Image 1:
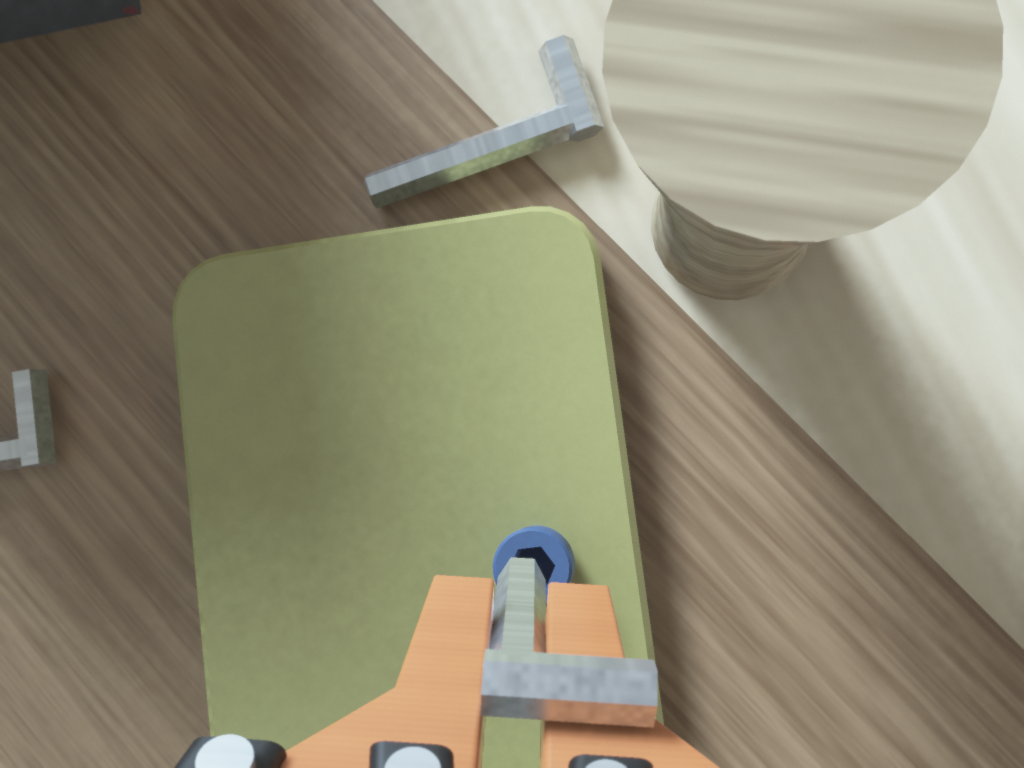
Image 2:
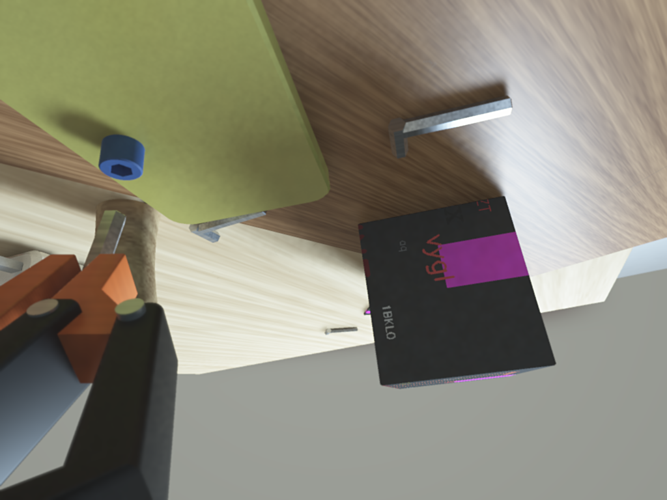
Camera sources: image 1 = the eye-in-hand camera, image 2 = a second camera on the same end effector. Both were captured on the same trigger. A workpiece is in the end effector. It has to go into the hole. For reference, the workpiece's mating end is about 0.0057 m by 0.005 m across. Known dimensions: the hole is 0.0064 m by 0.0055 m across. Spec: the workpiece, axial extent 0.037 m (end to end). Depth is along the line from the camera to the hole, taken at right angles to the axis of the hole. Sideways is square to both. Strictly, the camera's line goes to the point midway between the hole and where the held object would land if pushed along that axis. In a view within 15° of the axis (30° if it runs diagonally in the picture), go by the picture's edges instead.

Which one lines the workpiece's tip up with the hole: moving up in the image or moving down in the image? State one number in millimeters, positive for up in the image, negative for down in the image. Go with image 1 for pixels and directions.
0.0
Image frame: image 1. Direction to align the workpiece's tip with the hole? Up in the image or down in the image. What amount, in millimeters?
0.0 mm
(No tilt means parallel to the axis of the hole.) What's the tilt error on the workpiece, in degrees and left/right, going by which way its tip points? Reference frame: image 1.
5° left
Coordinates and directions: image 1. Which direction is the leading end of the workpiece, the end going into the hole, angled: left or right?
left
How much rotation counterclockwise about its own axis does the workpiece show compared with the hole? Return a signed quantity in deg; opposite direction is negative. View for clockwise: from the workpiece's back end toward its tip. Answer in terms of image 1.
-11
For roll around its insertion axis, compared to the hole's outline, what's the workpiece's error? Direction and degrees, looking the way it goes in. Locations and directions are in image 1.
Clockwise 11°
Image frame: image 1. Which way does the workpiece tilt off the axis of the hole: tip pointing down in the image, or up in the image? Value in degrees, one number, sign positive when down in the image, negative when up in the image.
-10
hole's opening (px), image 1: (531, 568)
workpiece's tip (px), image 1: (521, 577)
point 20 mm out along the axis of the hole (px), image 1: (515, 582)
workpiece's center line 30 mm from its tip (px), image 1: (516, 665)
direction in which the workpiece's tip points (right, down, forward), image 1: [0.03, -0.09, 1.00]
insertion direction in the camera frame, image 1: [0.12, 0.09, 0.99]
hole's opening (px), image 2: (120, 170)
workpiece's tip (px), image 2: (115, 215)
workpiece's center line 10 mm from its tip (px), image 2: (103, 247)
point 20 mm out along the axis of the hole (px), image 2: (113, 236)
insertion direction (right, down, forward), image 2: [-0.10, -0.92, 0.37]
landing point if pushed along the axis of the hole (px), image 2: (120, 170)
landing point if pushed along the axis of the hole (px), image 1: (532, 568)
